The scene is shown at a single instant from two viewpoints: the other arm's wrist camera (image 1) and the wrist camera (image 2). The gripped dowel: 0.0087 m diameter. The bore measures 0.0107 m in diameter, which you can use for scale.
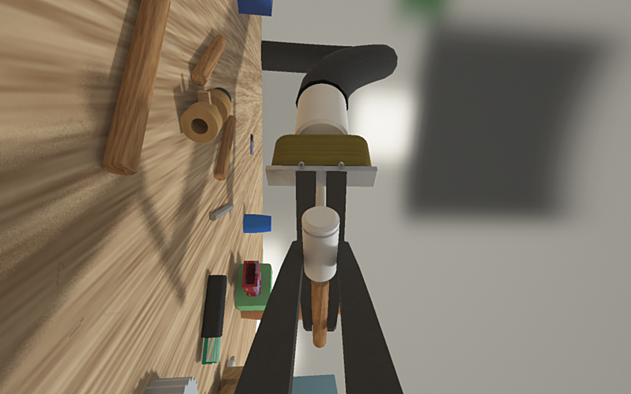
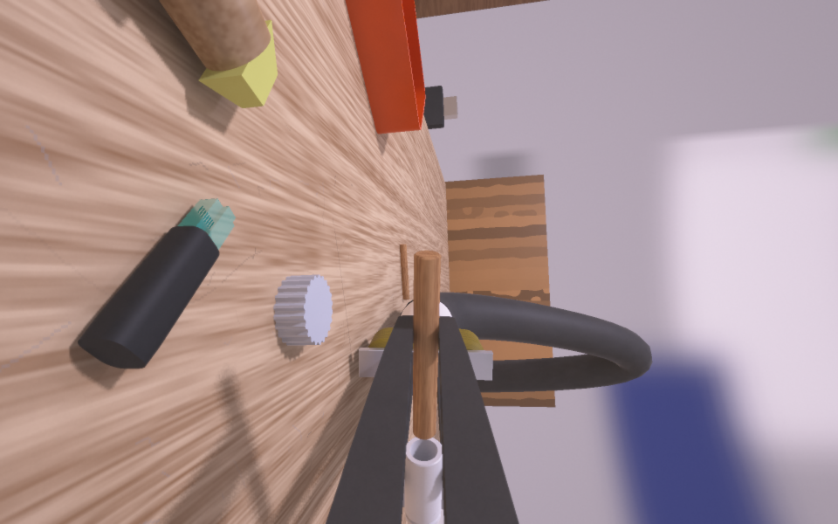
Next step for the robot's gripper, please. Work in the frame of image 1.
It's lined up and straight, so guide it straight in.
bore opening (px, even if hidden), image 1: (320, 268)
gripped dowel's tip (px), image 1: (320, 278)
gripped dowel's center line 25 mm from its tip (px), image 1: (319, 305)
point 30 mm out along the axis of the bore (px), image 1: (319, 301)
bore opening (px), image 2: (423, 449)
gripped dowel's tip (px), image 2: (424, 432)
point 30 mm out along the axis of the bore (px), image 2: (424, 383)
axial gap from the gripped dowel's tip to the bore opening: 8.4 mm
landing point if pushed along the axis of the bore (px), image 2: (424, 449)
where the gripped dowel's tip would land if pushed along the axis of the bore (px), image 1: (320, 268)
